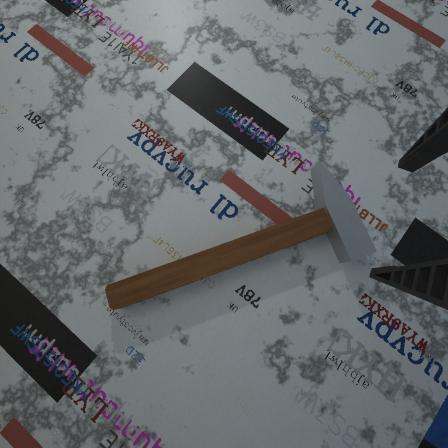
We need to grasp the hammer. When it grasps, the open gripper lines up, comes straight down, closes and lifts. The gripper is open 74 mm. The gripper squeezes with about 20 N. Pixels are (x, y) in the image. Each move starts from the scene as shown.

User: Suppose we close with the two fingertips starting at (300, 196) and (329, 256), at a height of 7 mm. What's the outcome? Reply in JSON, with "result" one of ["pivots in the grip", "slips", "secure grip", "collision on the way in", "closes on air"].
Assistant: {"result": "secure grip"}

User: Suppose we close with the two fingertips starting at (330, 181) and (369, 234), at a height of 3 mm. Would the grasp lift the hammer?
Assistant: No

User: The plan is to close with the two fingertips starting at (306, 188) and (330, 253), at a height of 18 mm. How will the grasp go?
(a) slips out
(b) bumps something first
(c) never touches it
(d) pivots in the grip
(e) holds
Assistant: e
